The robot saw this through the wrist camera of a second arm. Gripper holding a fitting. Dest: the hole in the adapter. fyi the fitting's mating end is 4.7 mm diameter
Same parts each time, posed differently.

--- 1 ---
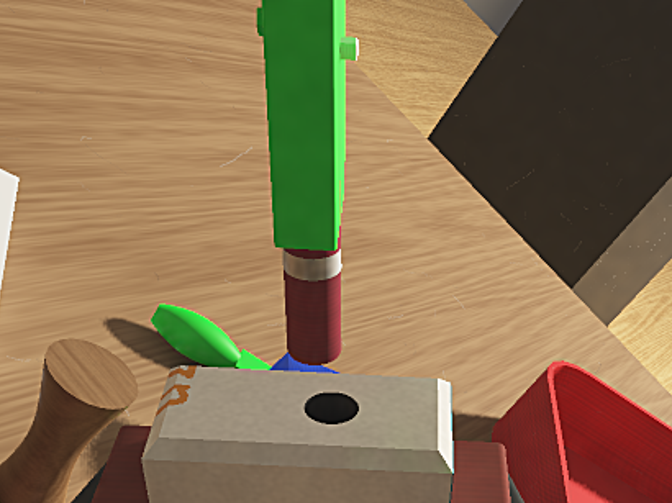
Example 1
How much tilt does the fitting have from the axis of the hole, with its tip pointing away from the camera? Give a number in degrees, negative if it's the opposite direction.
0

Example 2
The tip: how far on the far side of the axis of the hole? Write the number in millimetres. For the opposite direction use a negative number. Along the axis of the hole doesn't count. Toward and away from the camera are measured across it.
-4.0

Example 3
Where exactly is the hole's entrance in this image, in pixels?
(331, 407)

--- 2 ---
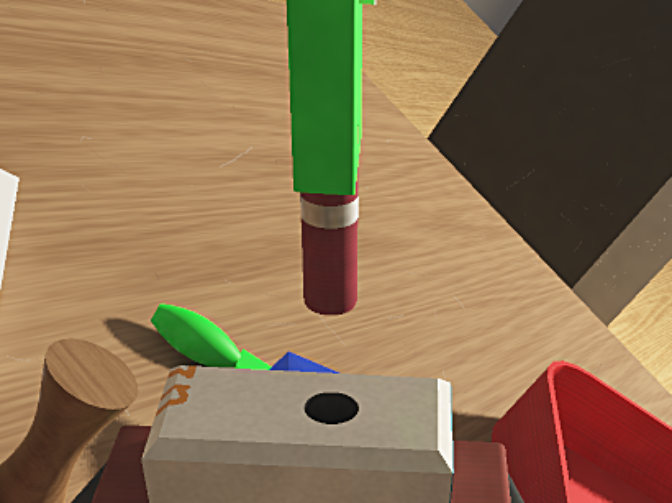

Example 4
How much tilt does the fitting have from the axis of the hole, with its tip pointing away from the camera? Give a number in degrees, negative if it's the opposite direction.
0

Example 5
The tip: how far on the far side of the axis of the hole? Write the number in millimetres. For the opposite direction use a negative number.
0.0

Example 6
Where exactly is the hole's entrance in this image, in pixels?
(331, 407)

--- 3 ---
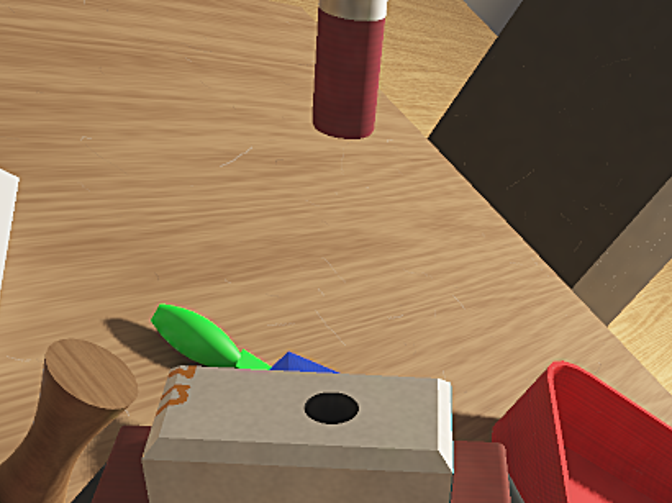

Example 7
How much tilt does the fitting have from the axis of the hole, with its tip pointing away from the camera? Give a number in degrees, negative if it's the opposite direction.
-1

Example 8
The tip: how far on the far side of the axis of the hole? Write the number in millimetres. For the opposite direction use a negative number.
-2.4

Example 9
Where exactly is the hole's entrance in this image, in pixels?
(331, 407)

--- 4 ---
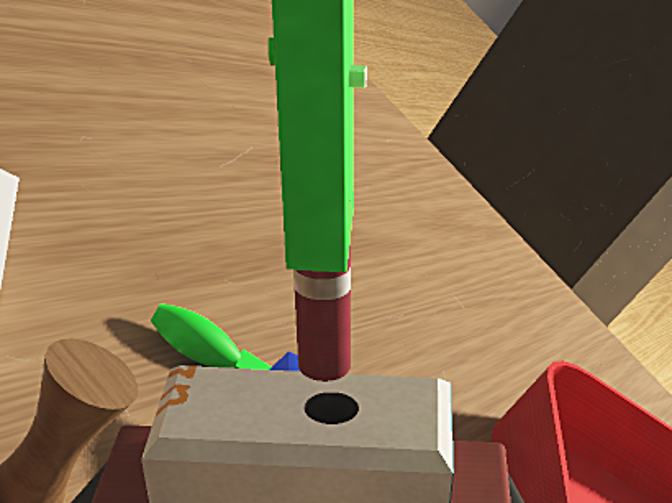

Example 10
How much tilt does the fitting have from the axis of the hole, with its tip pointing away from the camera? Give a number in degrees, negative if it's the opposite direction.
0

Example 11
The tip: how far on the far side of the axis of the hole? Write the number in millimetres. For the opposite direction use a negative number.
-3.5

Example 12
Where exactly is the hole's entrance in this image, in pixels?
(331, 407)
